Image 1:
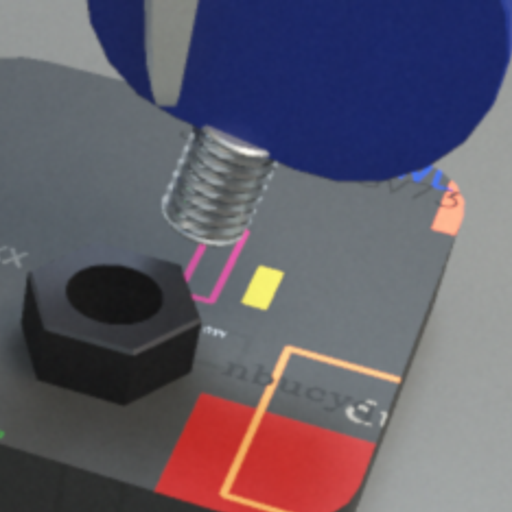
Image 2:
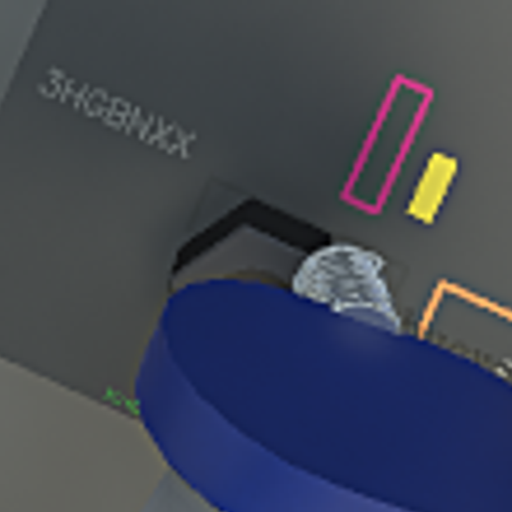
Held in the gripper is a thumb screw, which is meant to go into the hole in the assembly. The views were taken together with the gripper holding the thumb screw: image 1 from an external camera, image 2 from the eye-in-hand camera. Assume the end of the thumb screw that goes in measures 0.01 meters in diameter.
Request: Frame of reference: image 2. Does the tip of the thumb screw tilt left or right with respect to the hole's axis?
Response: Left
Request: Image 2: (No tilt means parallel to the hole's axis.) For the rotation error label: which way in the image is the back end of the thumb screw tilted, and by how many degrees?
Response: Right, 10.7°
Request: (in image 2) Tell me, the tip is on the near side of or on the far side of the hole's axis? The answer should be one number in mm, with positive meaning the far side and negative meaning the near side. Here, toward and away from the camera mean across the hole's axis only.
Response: -7.5
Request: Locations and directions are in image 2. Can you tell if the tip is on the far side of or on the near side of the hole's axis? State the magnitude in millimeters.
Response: 7.5 mm to the near side
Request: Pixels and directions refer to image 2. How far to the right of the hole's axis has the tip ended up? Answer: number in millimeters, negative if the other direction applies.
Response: 8.4
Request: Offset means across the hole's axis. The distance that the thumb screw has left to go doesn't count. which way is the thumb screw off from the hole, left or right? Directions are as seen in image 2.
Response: right
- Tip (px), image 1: (201, 220)
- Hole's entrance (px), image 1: (114, 294)
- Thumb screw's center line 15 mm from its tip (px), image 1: (252, 106)
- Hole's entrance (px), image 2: (252, 317)
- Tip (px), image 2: (337, 289)
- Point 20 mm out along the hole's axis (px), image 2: (229, 422)
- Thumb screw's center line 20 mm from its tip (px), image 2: (367, 394)
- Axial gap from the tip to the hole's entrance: 5.6 mm
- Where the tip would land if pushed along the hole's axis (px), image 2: (340, 264)
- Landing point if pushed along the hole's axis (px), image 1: (193, 262)
